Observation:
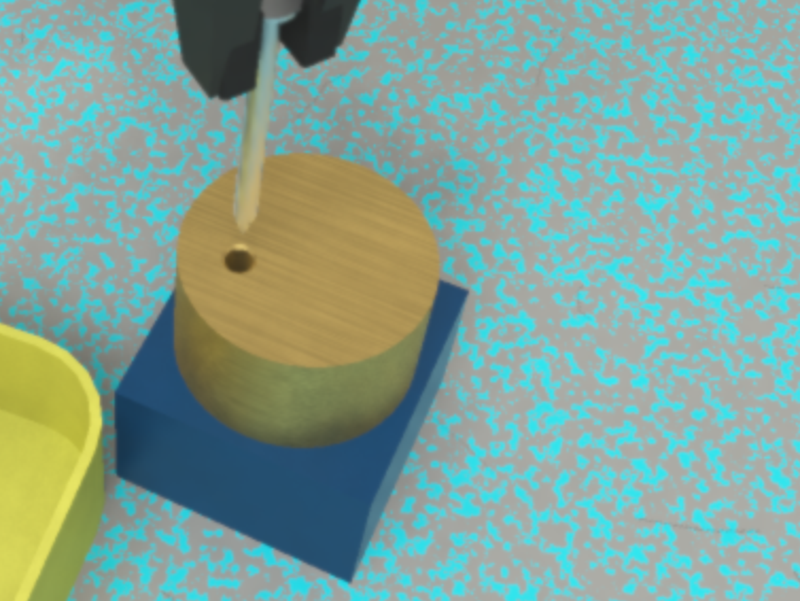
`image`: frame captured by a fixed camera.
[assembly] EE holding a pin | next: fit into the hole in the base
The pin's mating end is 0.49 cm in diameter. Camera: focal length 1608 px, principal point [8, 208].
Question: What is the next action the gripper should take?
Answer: It's lined up and straight, so guide it straight in.
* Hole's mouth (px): [239, 258]
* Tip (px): [242, 232]
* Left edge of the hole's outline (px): [224, 257]
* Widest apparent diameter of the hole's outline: 29 px
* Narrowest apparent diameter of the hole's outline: 23 px
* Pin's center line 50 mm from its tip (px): [261, 73]
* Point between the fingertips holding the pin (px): [261, 56]
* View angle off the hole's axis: 35 degrees
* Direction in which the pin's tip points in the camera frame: [0.05, 0.59, 0.80]
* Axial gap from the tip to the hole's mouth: 10 mm
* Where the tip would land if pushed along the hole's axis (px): [240, 259]
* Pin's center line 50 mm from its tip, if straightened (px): [256, 73]
